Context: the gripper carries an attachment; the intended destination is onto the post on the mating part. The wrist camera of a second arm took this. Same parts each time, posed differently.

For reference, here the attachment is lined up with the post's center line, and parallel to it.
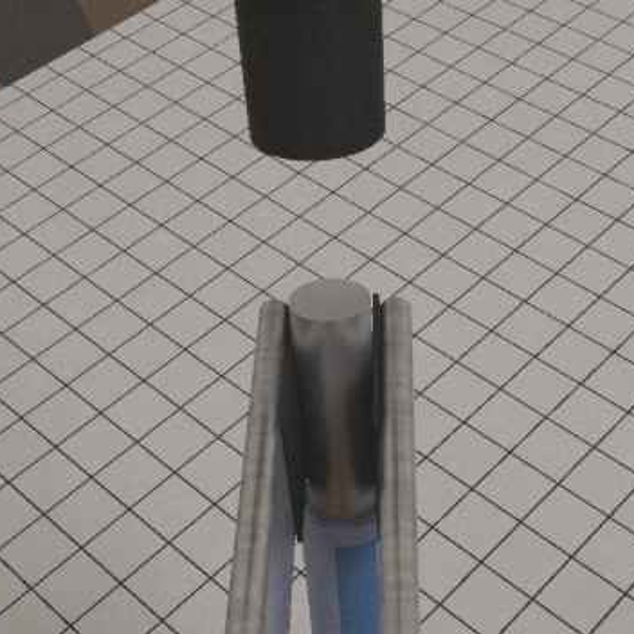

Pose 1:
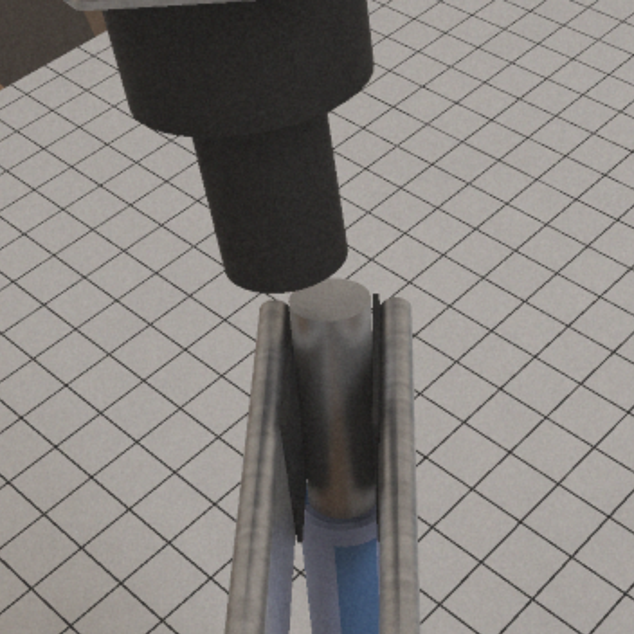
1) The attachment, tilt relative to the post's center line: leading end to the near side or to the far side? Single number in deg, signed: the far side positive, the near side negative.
1.9
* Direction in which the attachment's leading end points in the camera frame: [0.12, 0.73, 0.68]

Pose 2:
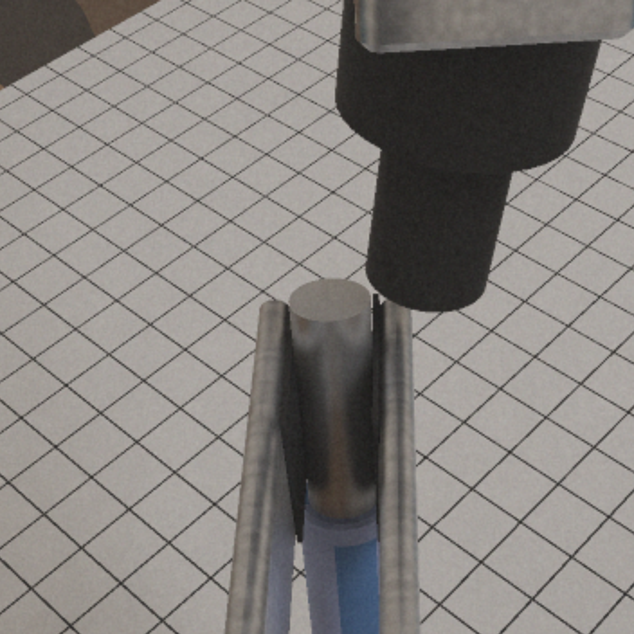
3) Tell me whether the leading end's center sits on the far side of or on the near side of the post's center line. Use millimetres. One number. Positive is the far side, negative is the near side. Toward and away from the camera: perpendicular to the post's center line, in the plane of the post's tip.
1
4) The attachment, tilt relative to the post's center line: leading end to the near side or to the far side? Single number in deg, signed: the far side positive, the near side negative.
5.8
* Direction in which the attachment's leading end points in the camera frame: [-0.11, 0.69, 0.72]

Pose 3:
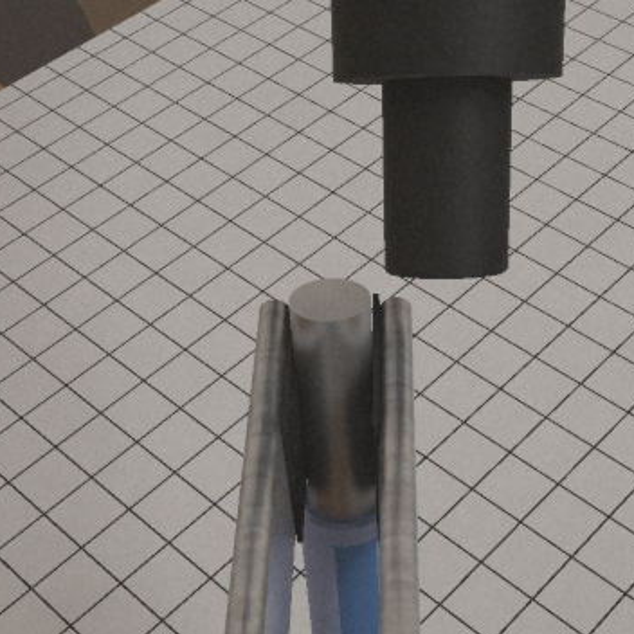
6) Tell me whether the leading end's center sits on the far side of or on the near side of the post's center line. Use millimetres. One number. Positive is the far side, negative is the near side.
1
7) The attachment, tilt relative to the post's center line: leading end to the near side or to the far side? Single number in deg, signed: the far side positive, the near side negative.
-22.3
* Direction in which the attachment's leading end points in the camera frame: [0.02, 0.95, 0.32]

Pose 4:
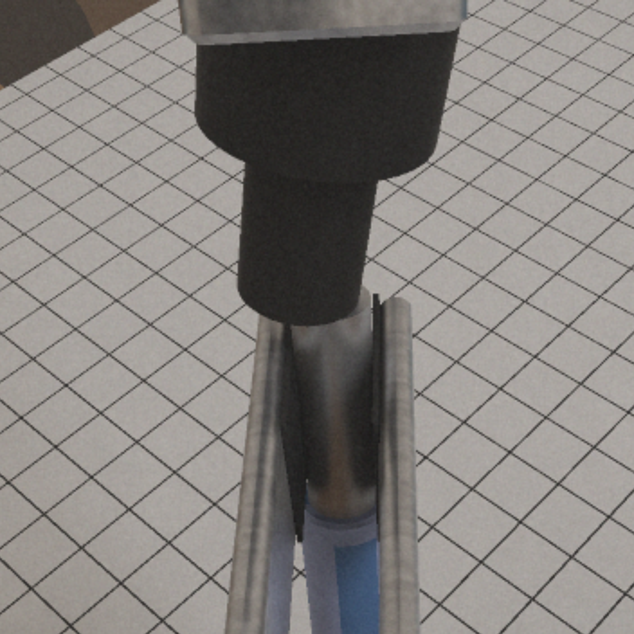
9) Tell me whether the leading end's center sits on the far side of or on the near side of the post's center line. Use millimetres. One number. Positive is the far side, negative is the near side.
0
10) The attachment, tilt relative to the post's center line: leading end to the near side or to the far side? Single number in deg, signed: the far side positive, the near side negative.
4.1
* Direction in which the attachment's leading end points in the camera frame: [-0.14, 0.71, 0.69]

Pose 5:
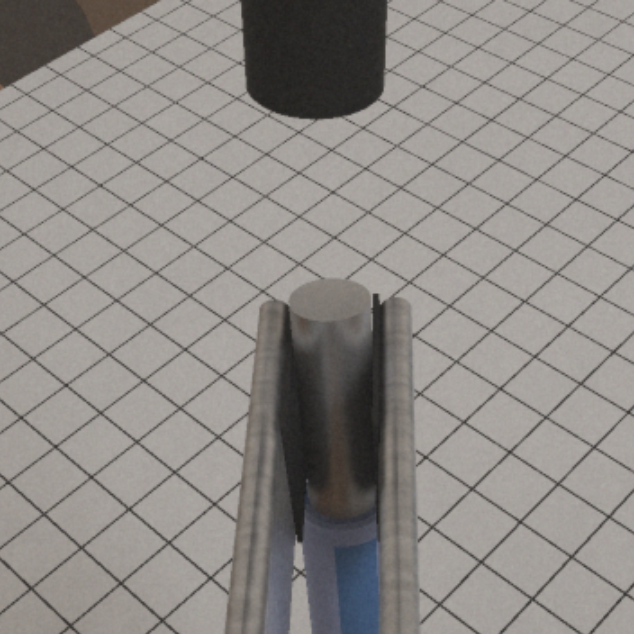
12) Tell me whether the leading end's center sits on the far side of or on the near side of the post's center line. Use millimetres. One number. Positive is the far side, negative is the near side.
2
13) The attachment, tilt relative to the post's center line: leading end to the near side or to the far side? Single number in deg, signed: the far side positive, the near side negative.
6.5
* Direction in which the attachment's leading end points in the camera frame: [-0.02, 0.68, 0.73]

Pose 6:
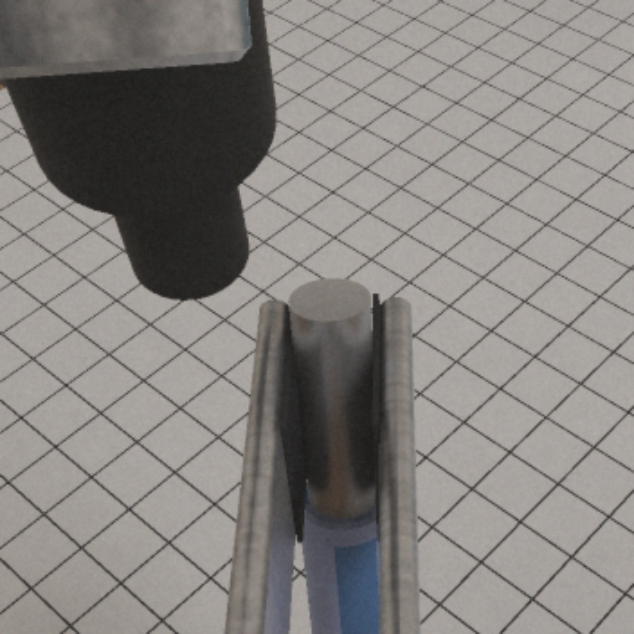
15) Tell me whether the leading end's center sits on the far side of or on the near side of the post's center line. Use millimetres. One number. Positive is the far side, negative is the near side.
8
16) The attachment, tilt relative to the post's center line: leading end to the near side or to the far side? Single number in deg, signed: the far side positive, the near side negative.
22.3
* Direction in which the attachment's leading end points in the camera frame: [0.02, 0.45, 0.89]

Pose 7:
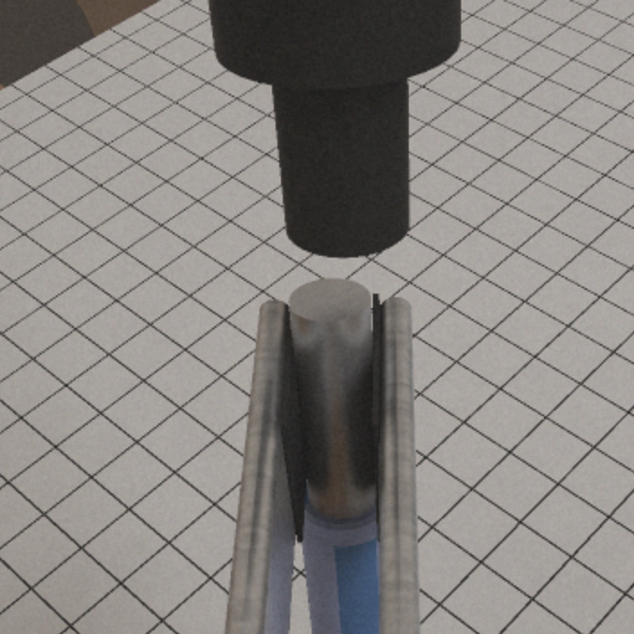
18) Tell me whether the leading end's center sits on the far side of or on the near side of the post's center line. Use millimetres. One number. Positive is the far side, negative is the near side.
3
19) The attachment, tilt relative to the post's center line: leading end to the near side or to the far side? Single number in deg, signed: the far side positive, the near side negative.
0.7
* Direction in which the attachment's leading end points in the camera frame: [0.04, 0.75, 0.66]
